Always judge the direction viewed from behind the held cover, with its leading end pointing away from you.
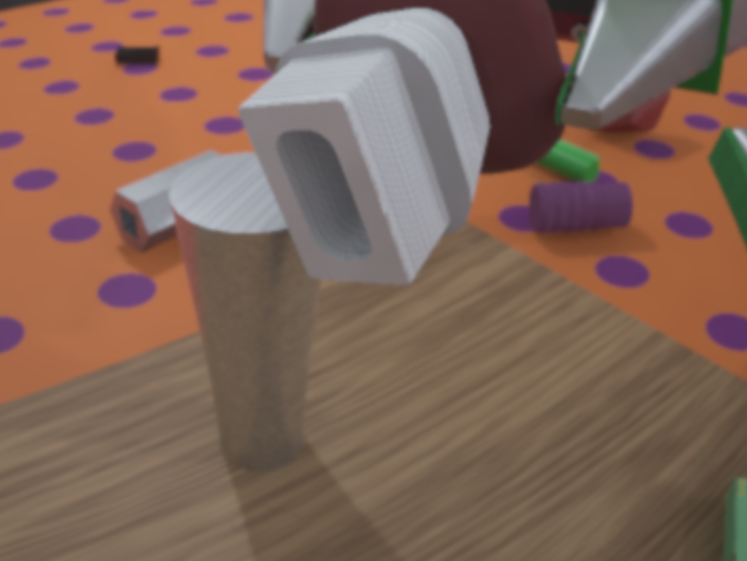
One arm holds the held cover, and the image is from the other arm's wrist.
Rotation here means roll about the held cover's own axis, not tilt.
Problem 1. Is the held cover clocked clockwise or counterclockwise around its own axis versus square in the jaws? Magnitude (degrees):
clockwise, 17.1°
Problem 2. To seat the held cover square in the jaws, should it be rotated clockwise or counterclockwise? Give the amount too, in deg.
counterclockwise, 17.1°
